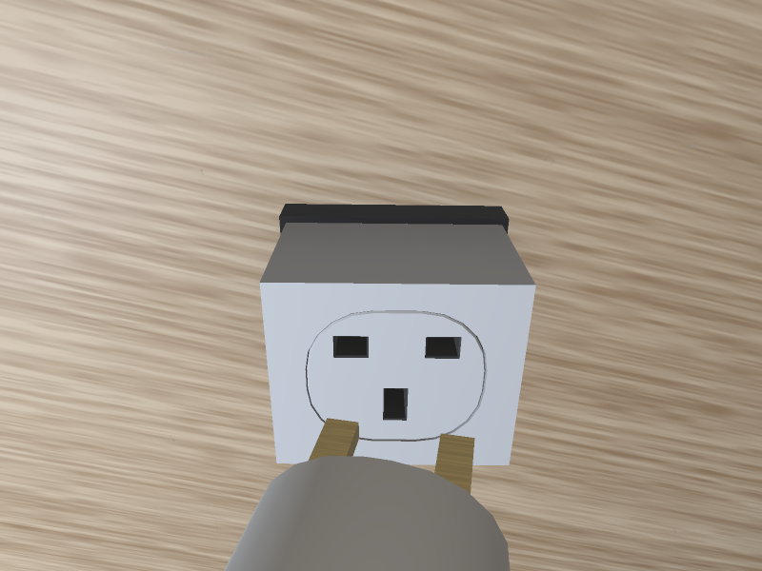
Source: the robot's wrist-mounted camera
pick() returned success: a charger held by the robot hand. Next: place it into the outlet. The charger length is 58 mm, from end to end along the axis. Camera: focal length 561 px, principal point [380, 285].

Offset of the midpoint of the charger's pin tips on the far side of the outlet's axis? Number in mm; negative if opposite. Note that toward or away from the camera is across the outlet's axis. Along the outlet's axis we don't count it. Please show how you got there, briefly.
Tip at [398, 471], outlet at [396, 380]
Gap along the axis ≈ 29.9 mm
Pushed straight in, it lands at [395, 381]
Its miss has a component of 1.5 px farther from the camera
Scale that way ≈ 3.33 px/mm
Offset = 1.5 / 3.33 = 0.5 mm
Final answer: 0.5

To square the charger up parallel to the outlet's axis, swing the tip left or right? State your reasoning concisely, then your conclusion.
Tip at [398, 471]
20 mm back along its center line: [378, 557]
If it were straight, that would be at [402, 560]
The difference has a component of 23.9 px left
At about 5.98 px/mm, that's 23.9 / 5.98 = 4.0 mm
Its tail end leans asin(4.0 / 20) = 12° that way, so its tip points right
Final answer: left

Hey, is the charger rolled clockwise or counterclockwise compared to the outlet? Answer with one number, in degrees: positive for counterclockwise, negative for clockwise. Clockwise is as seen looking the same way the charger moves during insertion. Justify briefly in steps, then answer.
Across its tip, its midline runs from [330, 461] to [470, 482]
Matched to the outlet, that would run from [330, 460] to [470, 482]
So it's rolled about 1° counterclockwise
Final answer: 1
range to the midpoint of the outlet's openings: 14.0 cm
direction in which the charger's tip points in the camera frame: [0.20, -0.43, 0.88]
